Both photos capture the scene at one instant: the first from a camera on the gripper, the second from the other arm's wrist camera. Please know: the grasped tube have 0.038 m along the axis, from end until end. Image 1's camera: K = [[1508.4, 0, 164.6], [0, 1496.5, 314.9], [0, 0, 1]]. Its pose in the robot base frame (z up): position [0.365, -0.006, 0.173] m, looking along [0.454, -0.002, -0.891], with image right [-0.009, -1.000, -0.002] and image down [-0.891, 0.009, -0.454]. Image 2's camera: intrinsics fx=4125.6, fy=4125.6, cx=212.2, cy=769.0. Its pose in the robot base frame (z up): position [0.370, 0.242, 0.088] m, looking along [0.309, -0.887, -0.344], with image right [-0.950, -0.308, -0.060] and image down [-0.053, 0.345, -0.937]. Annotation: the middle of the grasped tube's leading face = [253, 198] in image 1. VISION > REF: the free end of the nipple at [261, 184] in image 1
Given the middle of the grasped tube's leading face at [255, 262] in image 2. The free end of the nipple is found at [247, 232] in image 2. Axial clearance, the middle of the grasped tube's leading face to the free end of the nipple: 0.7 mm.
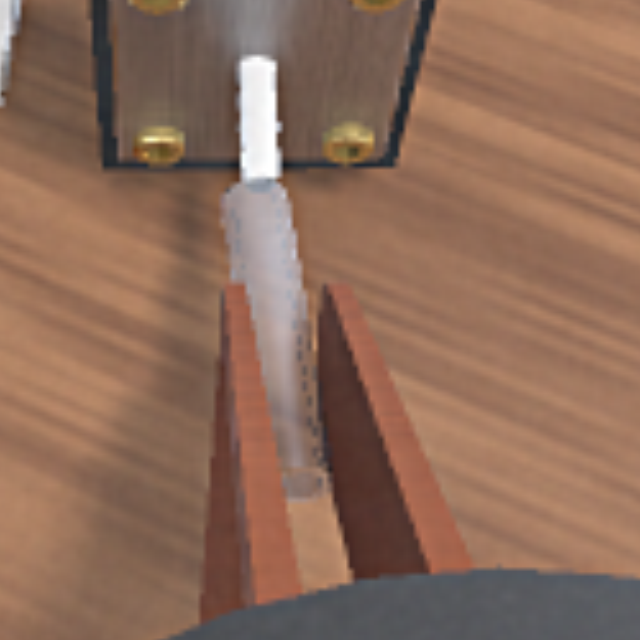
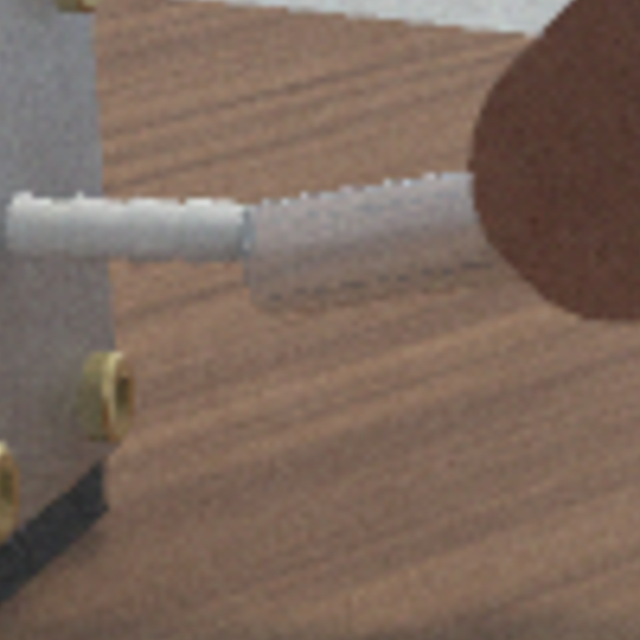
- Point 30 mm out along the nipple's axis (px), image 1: [271, 426]
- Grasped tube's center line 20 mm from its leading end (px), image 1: [275, 340]
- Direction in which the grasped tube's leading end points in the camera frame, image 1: [-0.08, -0.81, 0.58]
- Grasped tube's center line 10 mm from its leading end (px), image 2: [398, 240]
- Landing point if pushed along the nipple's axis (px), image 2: [245, 262]
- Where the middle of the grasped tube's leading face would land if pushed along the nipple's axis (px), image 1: [253, 193]
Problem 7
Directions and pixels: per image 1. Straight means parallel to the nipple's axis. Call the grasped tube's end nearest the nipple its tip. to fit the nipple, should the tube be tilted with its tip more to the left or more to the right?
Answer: right
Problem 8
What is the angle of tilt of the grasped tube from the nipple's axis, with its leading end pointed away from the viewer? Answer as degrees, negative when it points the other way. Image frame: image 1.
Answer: 8
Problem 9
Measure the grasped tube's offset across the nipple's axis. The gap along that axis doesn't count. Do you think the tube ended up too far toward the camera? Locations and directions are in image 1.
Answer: No
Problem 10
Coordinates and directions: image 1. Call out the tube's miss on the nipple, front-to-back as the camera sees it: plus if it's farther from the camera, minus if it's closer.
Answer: +1.8 mm
